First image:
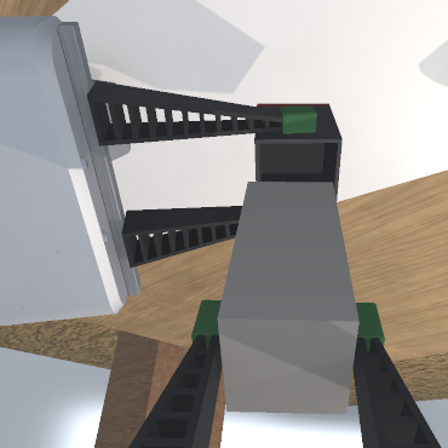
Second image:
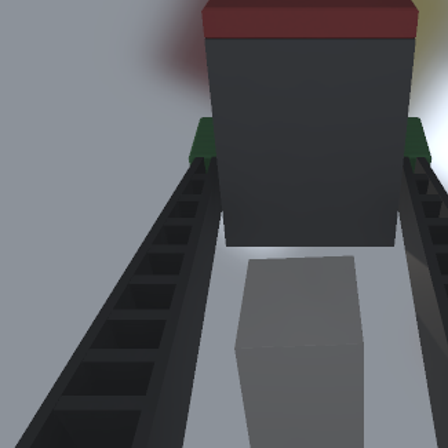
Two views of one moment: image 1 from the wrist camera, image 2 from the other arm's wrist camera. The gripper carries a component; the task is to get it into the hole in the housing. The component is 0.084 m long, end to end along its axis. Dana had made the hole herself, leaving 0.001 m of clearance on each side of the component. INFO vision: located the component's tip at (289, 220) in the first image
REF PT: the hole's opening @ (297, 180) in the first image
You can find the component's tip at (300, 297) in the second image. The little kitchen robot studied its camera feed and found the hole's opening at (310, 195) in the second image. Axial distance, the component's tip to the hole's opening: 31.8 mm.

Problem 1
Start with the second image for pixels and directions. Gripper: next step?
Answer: Tilt the component's rear end 2.7° left and 2.6° away from the camera, pivoting on its tip. Shift the component 2.9 mm right and 4.6 mm away from the camera. Then push it straight in.
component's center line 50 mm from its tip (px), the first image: (288, 292)
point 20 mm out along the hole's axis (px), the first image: (299, 200)
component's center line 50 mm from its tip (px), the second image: (308, 412)
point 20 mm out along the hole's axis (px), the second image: (310, 253)
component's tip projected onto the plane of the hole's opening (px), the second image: (298, 206)
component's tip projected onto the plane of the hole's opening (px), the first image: (287, 186)
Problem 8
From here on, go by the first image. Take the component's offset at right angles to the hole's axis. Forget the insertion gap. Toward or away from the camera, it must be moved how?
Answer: Toward the camera
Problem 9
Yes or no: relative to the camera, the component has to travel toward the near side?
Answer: Yes
